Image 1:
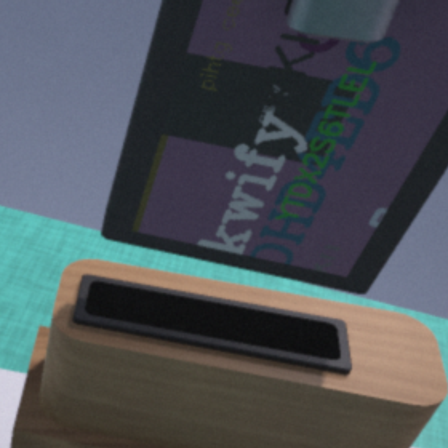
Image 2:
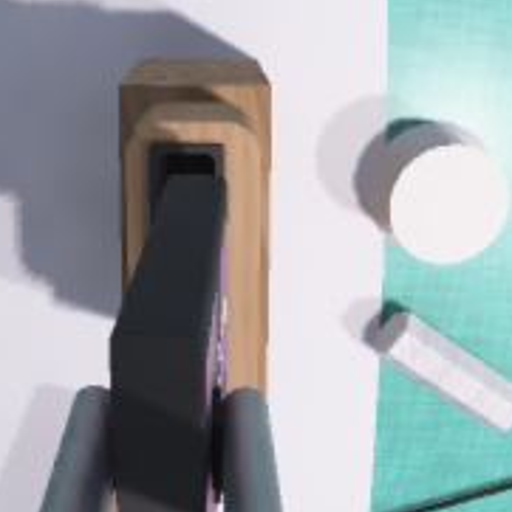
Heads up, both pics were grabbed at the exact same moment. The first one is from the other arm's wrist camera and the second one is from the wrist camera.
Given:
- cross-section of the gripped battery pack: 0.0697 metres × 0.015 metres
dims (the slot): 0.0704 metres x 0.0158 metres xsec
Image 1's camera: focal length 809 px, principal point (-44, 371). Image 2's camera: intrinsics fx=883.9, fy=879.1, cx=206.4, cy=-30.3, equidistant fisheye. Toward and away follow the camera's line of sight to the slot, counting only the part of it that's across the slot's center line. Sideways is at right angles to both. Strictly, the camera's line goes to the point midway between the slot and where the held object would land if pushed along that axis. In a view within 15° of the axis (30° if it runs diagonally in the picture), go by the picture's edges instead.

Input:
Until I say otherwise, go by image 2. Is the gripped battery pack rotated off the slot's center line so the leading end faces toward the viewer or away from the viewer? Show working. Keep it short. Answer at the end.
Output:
If it were straight, the gripped battery pack would be seen about 21° from end-on
It's seen about 25° from end-on
Its tail end leans 25 - 21 = 4° away from the viewer, so its leading end points toward the viewer
So: Toward
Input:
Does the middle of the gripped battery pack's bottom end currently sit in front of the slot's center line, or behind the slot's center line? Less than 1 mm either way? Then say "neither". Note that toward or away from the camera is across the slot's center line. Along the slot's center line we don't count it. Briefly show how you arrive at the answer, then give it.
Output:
Image 2: leading end at (197, 299), slot at (187, 272)
Image 1: leading end at (232, 249), slot at (210, 318)
Let g be the gap along the axis, d the offset away from image 2's camera, and s the offset to the right in image 2
s ≈ 3.2 mm
In image 2 it looks 7.2 mm out along the axis: 0.34 g + 0.94 d - 0.02 s = 7.2
In image 1 it looks 19.2 mm out along the axis: 0.77 g + 0.09 d + 0.63 s = 19.2
Solving: g = 22.4 mm, d = -0.4 mm
So: neither
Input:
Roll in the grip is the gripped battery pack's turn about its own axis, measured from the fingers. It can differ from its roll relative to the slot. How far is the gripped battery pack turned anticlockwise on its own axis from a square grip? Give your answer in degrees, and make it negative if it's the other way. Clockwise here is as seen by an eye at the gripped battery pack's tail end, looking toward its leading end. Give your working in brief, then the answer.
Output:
Across its leading end, its midline runs from (169, 298) to (226, 300)
Square in the fingers, that would run from (169, 298) to (226, 300)
So it's rolled about 0°
So: 0
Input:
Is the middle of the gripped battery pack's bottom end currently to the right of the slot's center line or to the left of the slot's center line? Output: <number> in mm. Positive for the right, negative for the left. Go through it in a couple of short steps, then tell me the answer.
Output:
Leading end at (197, 299), slot at (187, 272)
Gap along the axis ≈ 22.2 mm
Pushed straight in, it lands at (198, 271)
Its miss has a component of 11.3 px to the right
Scale that way ≈ 3.52 px/mm
Offset = 11.3 / 3.52 = 3.2 mm
So: 3.2
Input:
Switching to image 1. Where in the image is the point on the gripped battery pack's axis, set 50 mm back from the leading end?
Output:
(308, 77)
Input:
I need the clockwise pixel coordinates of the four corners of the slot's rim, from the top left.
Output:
(90, 279), (337, 323), (341, 362), (83, 313)
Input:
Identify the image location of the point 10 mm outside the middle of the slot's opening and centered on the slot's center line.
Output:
(220, 291)
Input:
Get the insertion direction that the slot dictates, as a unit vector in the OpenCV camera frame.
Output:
[-0.03, 0.69, 0.72]
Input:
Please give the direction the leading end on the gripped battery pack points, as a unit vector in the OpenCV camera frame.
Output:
[-0.07, 0.64, 0.77]
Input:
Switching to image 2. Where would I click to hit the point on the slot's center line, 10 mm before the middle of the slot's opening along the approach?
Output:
(186, 284)
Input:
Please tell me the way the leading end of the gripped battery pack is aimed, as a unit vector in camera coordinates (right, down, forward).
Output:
[0.06, -0.05, 1.00]
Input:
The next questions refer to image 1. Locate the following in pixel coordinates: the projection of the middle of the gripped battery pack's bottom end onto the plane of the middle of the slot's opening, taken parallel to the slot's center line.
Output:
(210, 311)
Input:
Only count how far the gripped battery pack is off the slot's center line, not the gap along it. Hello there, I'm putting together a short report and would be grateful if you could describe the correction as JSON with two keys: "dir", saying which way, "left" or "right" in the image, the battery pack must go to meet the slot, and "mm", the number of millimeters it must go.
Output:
{"dir": "right", "mm": 0.7}
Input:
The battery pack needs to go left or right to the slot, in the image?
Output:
Right
